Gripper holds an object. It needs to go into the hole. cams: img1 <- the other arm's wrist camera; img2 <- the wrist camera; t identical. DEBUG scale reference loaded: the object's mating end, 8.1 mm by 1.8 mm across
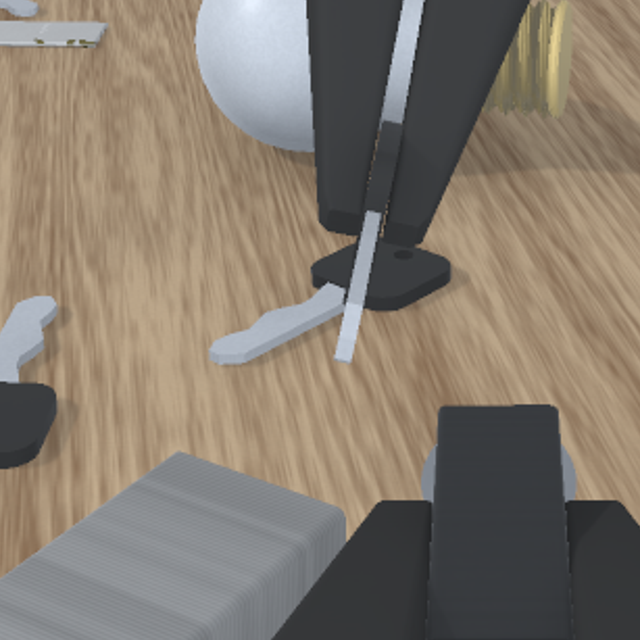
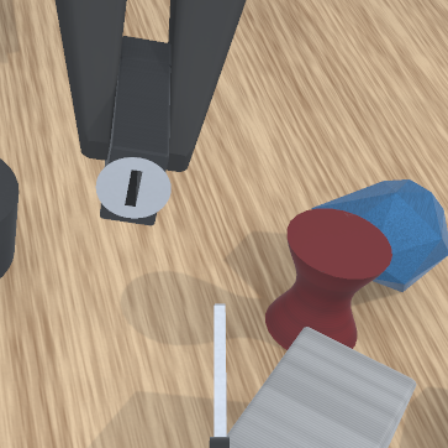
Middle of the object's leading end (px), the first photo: (344, 349)
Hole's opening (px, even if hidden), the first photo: (498, 484)
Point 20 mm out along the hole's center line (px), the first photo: (498, 372)
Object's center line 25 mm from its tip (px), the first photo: (363, 261)
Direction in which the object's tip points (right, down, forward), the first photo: [-0.02, 0.29, -0.96]
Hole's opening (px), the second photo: (133, 188)
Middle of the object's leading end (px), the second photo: (220, 308)
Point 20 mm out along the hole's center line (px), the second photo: (129, 257)
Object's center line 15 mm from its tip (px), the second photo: (220, 378)
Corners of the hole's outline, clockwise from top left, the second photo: (131, 169), (142, 171), (135, 206), (124, 205)
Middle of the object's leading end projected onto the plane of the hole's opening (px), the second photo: (216, 208)
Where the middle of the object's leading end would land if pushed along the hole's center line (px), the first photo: (321, 501)

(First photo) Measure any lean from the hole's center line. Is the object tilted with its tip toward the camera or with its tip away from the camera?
It's tilted 4.6° with its tip toward the camera.

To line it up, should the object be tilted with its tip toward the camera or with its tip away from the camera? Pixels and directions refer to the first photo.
Tilt it 4.6° with its tip away from the camera.

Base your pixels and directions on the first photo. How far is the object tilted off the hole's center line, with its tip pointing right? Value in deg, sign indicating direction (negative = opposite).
-0.8

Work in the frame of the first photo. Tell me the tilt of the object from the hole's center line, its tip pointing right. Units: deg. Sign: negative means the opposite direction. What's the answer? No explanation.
-0.8

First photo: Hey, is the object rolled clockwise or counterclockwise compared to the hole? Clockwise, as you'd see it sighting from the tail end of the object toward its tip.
Counterclockwise

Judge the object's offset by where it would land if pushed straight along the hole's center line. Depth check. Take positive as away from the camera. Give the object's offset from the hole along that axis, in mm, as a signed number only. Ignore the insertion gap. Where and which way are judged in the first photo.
+3

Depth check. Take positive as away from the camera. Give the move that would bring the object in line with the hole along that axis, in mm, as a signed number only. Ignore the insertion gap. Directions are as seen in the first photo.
-3

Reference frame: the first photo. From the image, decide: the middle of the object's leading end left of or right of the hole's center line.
Left
